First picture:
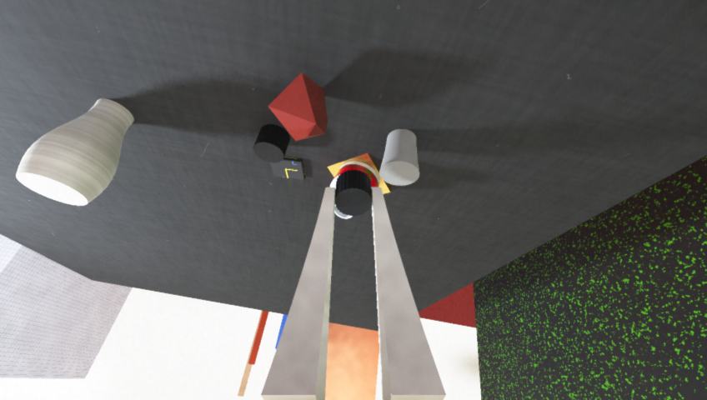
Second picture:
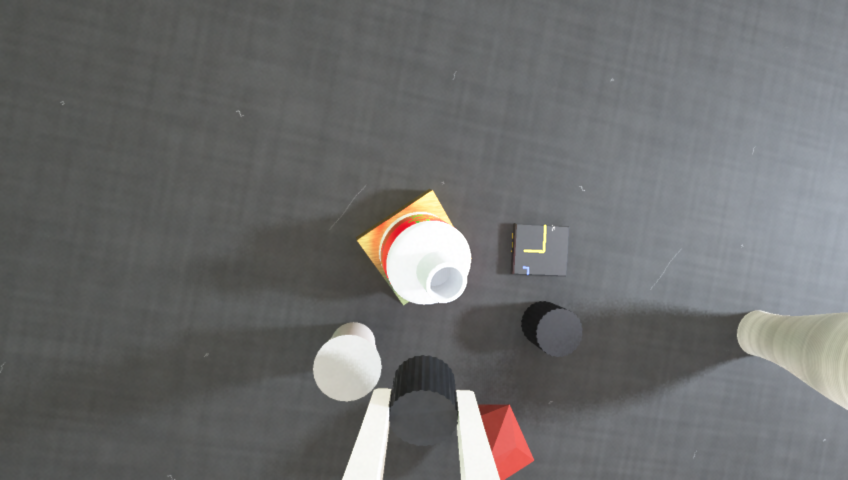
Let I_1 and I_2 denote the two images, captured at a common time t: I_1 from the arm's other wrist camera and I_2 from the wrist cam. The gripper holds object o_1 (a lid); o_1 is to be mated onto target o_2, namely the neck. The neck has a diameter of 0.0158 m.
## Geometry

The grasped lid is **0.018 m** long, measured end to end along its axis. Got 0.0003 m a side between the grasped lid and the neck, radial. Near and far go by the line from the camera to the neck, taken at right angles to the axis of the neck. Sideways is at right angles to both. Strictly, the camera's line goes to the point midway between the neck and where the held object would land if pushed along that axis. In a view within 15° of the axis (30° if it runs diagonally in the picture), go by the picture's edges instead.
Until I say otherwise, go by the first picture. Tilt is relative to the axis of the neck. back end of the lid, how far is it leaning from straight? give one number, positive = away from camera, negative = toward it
-7°
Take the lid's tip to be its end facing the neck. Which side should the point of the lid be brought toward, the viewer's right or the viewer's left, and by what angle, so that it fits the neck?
The viewer's right, 16°
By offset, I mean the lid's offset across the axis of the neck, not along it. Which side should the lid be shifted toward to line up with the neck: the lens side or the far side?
the far side
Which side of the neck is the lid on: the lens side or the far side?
the lens side
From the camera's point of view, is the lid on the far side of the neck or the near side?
The near side
